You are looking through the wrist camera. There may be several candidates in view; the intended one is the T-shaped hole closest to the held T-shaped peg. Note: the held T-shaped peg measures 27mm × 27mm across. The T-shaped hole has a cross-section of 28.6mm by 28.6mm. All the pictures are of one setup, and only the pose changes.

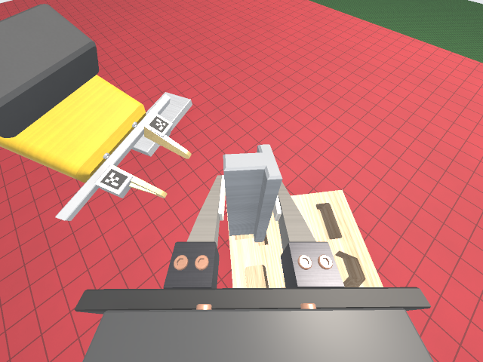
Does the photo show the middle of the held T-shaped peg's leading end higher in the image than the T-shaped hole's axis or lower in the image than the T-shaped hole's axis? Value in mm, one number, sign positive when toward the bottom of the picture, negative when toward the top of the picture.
0.2
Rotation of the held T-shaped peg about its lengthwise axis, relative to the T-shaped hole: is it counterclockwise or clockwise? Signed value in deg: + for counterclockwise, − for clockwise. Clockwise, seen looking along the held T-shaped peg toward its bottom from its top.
-1
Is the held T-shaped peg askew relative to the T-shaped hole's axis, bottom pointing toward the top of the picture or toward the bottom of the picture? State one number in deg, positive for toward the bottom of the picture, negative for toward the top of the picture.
17
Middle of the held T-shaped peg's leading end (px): (244, 228)
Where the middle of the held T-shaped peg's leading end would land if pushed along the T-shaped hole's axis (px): (244, 230)

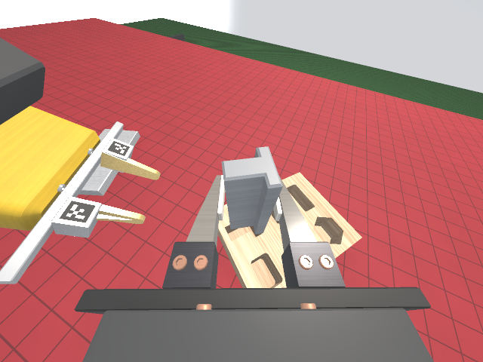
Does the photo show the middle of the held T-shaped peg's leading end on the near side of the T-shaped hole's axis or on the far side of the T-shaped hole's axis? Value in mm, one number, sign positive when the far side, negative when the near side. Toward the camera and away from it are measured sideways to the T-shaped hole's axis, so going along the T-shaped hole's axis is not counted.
2.3
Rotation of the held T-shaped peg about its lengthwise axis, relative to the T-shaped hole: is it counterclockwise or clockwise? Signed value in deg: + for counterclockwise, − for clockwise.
-20
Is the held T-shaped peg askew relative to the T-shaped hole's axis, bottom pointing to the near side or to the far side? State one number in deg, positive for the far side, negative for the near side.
4
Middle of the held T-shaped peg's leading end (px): (244, 220)
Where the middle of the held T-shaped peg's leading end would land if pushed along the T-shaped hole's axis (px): (243, 225)

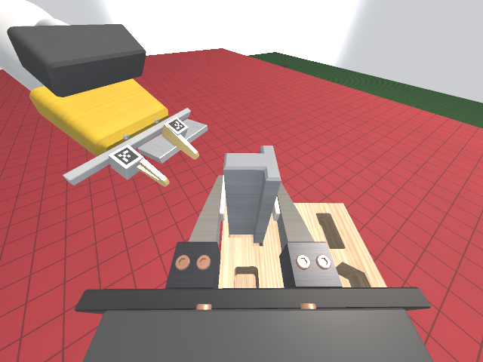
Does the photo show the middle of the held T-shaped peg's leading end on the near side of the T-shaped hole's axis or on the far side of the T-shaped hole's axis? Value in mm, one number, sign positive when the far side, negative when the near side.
0.0
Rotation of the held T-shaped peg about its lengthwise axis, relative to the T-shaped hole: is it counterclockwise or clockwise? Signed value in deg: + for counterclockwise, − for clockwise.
0
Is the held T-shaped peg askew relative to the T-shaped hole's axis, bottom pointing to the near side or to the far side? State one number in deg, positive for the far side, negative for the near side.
0
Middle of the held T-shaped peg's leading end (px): (245, 228)
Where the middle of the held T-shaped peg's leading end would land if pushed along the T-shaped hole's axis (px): (245, 229)

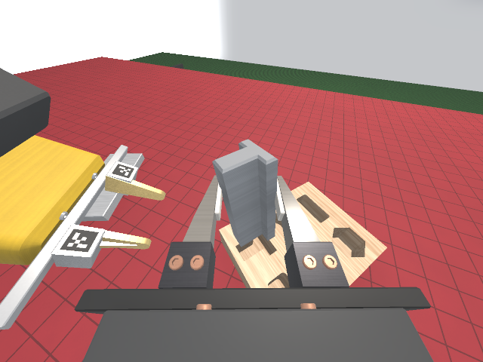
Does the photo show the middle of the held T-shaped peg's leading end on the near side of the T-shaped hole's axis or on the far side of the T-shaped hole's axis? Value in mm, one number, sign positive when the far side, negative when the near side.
4.1
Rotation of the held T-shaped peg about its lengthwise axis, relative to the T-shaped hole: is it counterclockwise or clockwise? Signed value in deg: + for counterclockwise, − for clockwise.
-1
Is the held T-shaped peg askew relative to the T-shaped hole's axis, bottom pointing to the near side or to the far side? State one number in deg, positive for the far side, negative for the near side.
-4
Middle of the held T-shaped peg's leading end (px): (251, 232)
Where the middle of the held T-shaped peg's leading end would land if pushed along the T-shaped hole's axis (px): (250, 239)

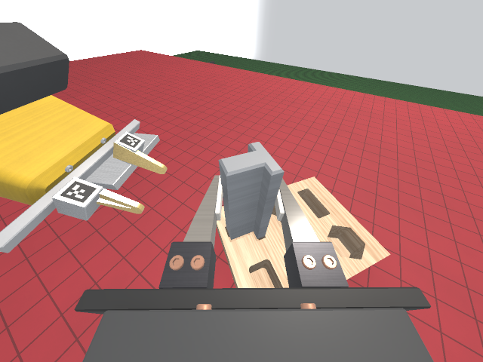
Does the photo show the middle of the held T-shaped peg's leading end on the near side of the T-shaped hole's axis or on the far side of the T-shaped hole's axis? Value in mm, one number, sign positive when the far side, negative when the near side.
0.3
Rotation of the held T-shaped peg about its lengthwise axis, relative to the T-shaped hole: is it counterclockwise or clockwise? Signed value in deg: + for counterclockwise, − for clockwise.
0
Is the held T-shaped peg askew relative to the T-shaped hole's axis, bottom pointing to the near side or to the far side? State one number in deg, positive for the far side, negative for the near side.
0
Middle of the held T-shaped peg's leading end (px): (243, 228)
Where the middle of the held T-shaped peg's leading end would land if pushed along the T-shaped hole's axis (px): (243, 228)

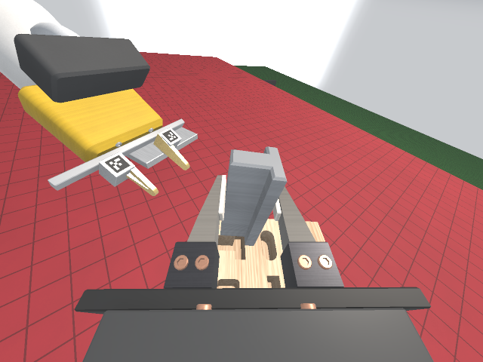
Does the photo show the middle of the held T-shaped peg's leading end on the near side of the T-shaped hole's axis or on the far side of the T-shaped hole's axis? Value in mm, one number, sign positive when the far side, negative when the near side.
3.4
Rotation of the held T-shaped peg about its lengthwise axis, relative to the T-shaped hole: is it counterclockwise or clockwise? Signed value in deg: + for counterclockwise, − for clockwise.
-1
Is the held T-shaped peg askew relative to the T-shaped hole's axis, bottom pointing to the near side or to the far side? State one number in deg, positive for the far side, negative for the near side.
0
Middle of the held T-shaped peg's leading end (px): (236, 229)
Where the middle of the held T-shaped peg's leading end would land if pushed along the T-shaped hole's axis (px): (233, 240)

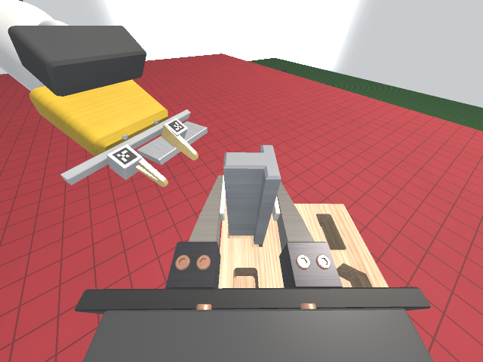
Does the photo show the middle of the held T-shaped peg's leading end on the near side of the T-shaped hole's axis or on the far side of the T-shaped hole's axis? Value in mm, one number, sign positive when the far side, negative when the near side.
0.4
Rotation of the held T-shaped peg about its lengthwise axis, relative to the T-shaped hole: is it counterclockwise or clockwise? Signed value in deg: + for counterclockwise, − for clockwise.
0
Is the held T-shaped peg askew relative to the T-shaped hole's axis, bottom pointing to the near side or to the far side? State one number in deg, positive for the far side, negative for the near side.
0
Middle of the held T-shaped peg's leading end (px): (245, 229)
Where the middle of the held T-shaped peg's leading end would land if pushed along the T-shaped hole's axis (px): (245, 229)
